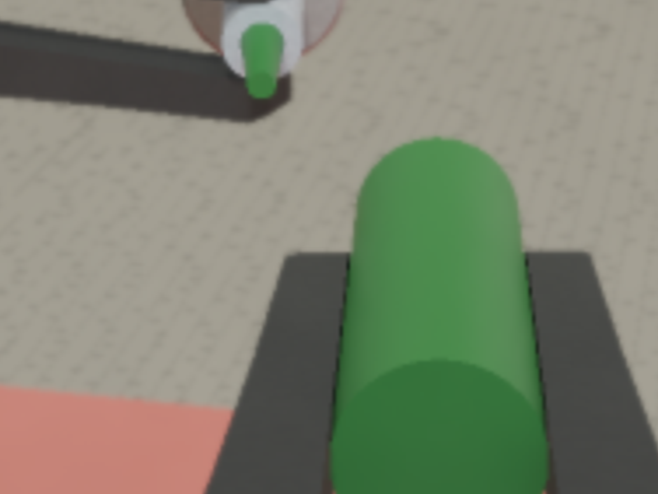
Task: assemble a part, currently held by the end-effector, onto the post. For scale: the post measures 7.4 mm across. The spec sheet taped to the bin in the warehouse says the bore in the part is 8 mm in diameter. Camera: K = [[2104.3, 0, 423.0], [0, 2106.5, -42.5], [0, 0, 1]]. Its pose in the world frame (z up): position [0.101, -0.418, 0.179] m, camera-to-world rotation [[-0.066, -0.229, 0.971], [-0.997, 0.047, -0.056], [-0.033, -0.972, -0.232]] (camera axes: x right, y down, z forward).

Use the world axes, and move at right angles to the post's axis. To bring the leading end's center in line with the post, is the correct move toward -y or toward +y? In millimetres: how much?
11.8 mm +y
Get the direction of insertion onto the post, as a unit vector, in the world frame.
[1.00, 0.00, 0.05]
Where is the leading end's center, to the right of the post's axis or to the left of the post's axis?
Right
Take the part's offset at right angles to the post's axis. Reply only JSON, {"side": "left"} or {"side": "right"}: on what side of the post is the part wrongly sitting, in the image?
{"side": "right"}
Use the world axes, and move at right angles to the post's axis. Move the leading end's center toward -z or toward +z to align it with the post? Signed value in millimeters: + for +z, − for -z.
0.3
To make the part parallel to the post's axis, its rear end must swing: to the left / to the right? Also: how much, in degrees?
4 degrees right
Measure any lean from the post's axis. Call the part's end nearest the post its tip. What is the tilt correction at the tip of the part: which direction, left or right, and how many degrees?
Left, 4°
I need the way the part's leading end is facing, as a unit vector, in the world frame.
[1.00, -0.07, -0.01]
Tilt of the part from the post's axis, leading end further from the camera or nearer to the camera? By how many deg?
4 degrees further
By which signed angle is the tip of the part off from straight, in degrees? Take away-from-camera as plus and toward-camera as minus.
+4°
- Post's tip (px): [261, 85]
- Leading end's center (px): [437, 214]
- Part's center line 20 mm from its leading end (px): [438, 332]
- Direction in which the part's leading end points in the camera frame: [0.00, -0.22, 0.98]
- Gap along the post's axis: 26.4 mm
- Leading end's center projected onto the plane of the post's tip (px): [412, 81]
